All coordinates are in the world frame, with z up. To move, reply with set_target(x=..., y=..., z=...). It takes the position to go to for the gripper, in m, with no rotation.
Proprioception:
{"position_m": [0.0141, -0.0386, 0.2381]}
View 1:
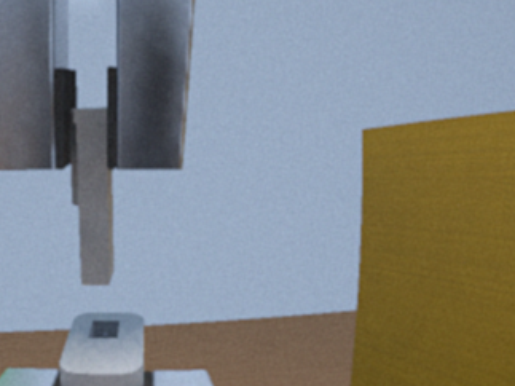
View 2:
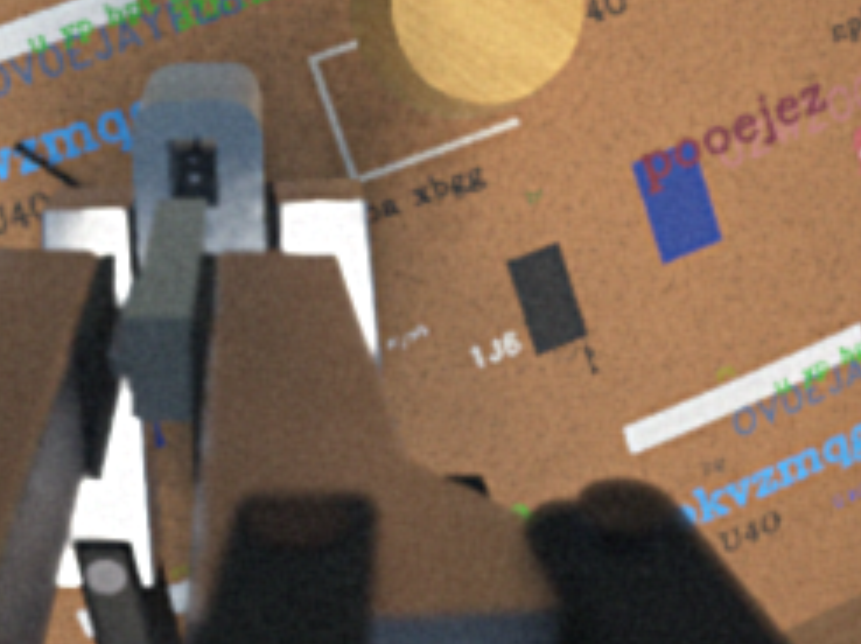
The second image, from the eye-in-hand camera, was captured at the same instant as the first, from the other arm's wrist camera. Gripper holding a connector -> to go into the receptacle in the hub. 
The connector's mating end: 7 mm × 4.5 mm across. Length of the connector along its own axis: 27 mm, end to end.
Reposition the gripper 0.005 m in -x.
set_target(x=0.0091, y=-0.0386, z=0.2381)
